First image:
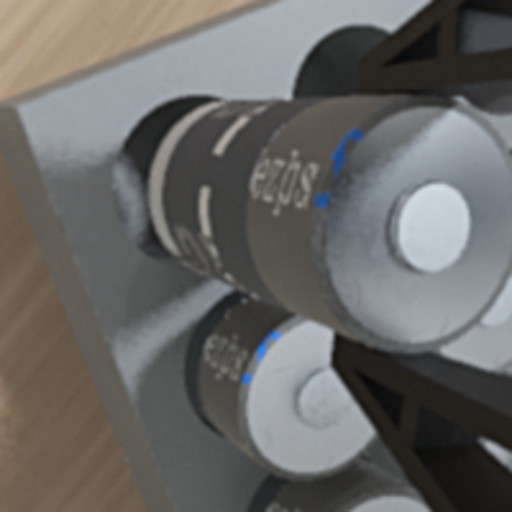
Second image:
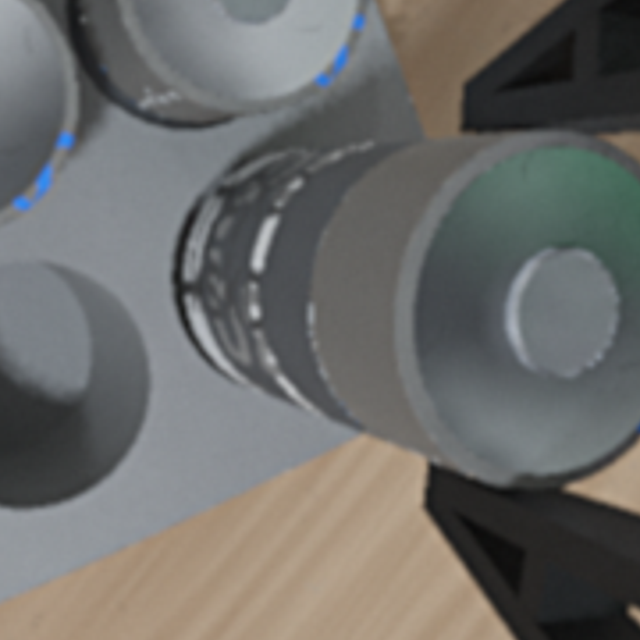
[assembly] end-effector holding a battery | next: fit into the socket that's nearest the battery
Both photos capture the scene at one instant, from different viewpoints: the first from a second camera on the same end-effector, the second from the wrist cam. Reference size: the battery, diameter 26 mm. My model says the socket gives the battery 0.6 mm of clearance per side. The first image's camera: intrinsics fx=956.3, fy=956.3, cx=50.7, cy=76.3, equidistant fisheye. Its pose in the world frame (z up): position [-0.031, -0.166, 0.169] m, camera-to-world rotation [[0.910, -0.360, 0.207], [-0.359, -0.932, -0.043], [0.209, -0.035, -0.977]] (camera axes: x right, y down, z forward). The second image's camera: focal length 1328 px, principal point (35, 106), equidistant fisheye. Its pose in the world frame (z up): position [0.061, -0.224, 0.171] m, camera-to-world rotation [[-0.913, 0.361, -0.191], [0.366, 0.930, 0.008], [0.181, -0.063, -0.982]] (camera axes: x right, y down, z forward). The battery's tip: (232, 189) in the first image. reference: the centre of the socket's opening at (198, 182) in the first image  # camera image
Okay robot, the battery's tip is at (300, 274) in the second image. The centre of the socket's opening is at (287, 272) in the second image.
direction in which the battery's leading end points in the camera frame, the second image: [-0.18, 0.06, 0.98]
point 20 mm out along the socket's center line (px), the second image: (360, 283)
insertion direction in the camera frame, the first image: [-0.21, 0.03, 0.98]
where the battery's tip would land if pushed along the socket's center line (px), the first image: (210, 185)
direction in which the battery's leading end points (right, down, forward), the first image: [-0.21, 0.03, 0.98]
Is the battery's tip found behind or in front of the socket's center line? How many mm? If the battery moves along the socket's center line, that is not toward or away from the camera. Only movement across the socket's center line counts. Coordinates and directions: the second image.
2.1 mm in front
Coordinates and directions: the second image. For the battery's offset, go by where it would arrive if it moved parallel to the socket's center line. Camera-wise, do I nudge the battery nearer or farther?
farther
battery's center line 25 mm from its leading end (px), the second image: (404, 289)
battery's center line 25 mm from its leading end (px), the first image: (311, 204)
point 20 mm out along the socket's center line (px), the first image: (250, 193)
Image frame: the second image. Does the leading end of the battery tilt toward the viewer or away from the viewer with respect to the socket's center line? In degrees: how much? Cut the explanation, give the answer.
0 degrees
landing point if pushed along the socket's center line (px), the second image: (270, 269)
